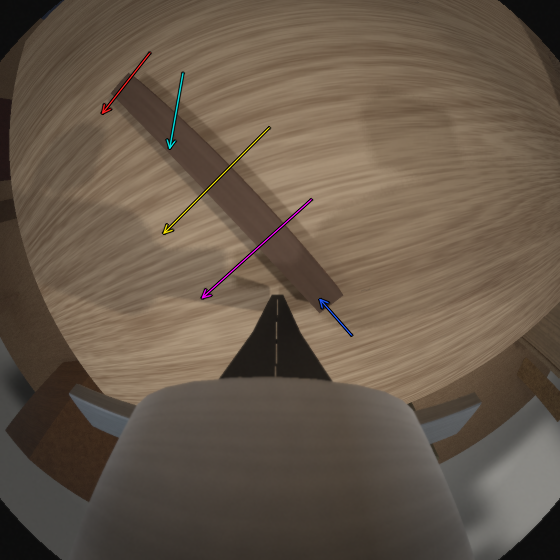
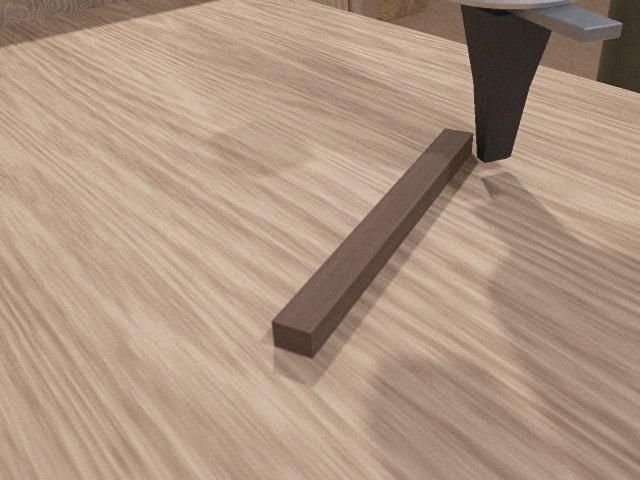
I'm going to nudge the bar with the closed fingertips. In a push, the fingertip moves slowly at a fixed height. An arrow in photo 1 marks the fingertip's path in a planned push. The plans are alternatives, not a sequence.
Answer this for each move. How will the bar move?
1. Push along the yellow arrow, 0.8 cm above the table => It slides, and turns clockwise by about 30° (seen from above).
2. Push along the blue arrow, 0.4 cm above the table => It slides along with almost no turn.
